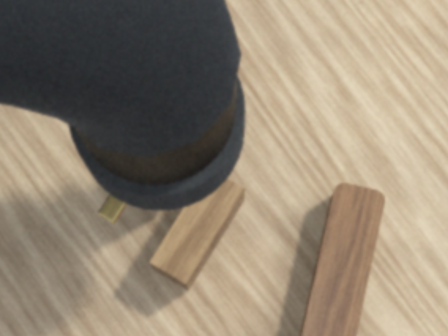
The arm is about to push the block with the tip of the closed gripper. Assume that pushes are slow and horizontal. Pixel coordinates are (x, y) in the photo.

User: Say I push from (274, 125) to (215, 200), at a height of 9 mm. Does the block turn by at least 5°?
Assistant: No.
